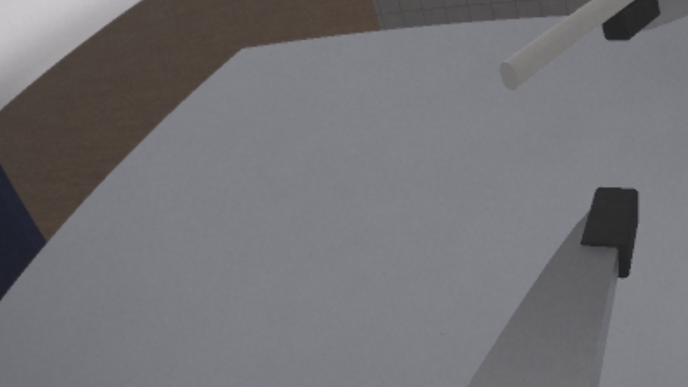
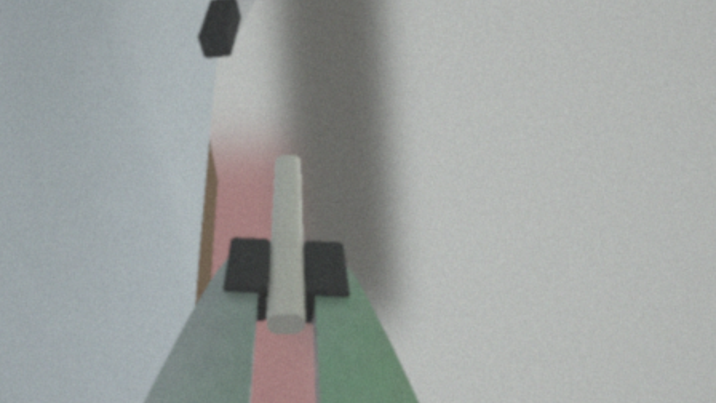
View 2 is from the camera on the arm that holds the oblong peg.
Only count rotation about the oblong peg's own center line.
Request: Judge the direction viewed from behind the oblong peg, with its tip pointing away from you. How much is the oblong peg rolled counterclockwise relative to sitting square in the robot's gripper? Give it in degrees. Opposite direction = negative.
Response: 6
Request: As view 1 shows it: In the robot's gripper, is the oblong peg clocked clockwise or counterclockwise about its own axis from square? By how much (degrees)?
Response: 6° clockwise
